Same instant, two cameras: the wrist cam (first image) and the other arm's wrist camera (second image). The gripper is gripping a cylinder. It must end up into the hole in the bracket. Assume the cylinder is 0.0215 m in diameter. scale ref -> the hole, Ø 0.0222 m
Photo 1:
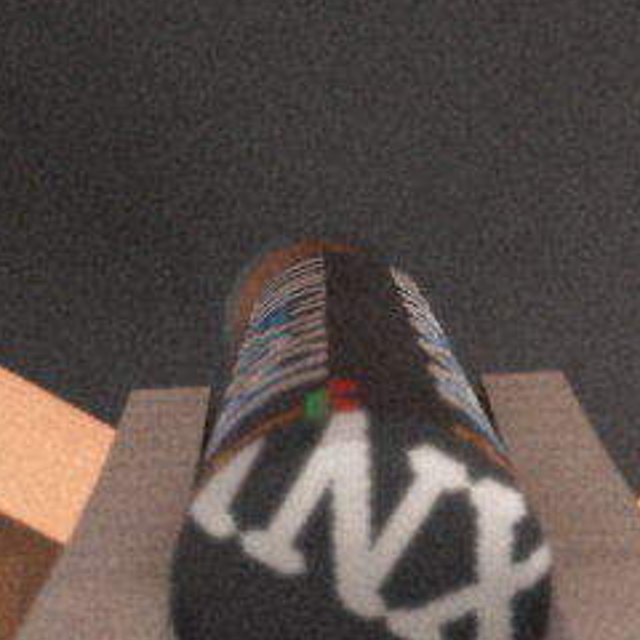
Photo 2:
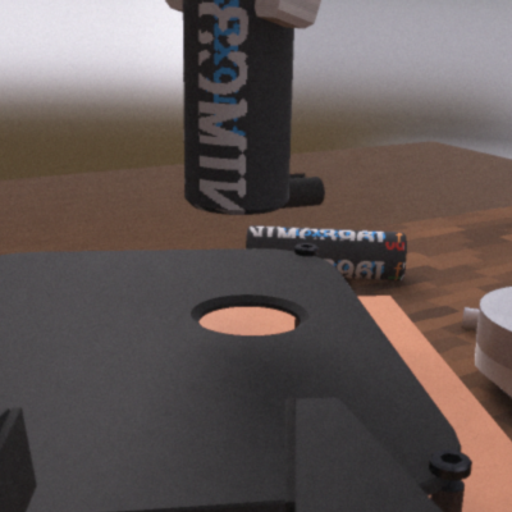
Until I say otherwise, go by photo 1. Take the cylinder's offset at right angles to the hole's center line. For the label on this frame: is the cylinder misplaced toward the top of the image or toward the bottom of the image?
Top

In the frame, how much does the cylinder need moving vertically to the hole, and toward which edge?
2.2 mm, toward the bottom edge

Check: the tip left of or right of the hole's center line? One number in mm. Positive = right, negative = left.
2.2

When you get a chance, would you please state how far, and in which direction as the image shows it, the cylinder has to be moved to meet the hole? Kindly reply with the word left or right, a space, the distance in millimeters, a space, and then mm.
left 2.2 mm

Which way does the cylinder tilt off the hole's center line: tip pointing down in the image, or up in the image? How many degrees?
0.0°
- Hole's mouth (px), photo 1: (320, 325)
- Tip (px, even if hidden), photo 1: (340, 346)
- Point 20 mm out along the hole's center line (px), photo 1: (320, 357)
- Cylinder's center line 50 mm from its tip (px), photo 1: (351, 488)
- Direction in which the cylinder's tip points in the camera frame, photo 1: [0.01, -0.27, 0.96]
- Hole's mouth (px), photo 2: (249, 313)
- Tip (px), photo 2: (236, 203)
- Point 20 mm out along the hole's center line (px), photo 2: (251, 224)
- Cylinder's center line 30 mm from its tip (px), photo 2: (238, 53)
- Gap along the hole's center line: 24.1 mm
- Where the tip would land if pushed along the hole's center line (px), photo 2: (235, 312)
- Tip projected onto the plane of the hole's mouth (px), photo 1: (337, 308)
